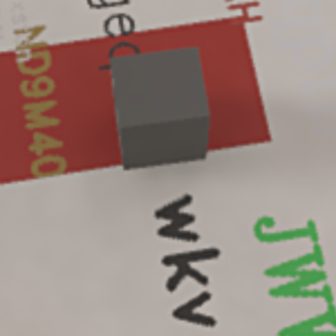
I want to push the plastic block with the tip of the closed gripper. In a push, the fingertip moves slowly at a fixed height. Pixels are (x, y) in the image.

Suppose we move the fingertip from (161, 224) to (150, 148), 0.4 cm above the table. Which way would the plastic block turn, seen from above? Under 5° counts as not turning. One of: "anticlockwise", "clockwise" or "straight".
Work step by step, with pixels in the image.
In the image, it goes mostly up.
The center of mass is at (159, 110). Projected to the push's height, it's at (159, 127).
The push's line passes left of the center of mass.
Pushing up, left of the center of mass, turns it clockwise.
Answer: clockwise
